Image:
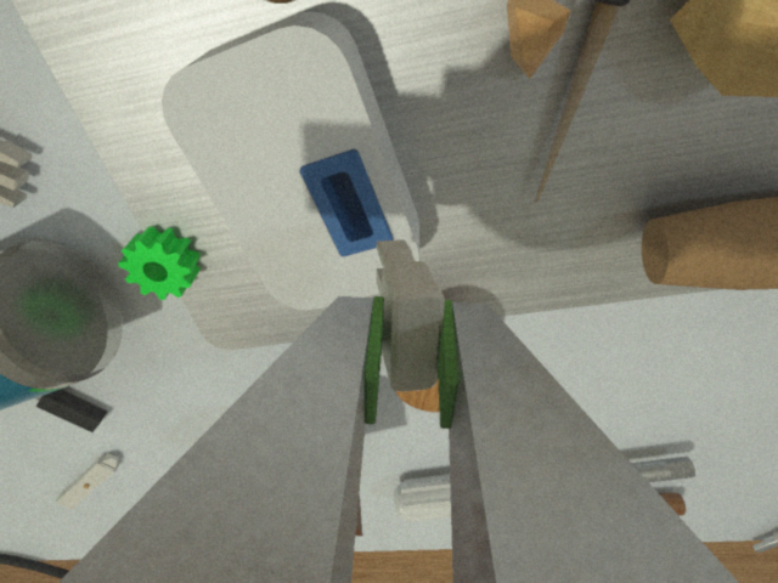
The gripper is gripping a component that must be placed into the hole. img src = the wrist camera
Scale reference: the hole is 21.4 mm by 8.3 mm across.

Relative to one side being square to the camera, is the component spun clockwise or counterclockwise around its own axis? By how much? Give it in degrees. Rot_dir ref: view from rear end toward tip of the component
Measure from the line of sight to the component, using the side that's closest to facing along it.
Clockwise, 19°
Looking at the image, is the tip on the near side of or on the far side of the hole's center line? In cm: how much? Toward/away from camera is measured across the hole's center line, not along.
Far side, 0.29 cm
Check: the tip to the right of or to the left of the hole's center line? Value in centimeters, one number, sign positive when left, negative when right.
-1.36
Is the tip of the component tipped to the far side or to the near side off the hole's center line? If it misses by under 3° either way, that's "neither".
Far side
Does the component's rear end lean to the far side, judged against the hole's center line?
No
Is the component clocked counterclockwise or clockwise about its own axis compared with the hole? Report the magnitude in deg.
Clockwise, 21°
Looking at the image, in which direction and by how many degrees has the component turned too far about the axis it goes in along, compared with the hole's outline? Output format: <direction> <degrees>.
clockwise 21
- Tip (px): (390, 273)
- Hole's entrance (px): (347, 208)
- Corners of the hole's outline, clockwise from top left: (318, 179), (347, 170), (375, 235), (348, 243)
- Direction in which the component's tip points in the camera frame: [-0.16, -0.49, 0.86]
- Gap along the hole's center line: 2.42 cm
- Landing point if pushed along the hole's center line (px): (394, 224)
